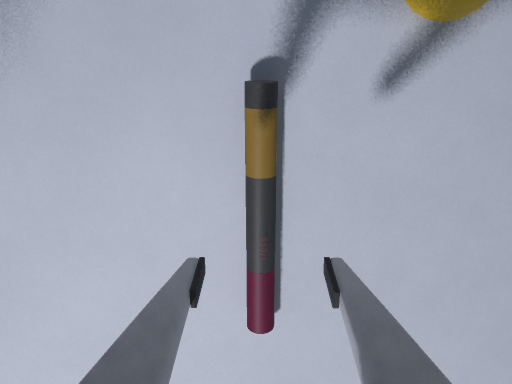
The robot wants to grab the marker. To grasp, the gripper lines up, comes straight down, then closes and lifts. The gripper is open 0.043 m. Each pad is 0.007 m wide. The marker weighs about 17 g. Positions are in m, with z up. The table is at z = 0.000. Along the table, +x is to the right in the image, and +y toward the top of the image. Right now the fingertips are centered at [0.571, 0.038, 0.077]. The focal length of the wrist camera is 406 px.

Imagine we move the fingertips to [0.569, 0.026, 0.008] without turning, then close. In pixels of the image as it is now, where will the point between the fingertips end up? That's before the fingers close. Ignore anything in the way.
[258, 217]

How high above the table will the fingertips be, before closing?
0.008 m

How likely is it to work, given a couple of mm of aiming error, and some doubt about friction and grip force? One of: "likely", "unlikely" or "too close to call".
likely

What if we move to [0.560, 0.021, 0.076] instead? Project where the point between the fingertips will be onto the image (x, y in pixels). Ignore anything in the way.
[234, 301]

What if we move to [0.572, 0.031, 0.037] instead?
[264, 232]
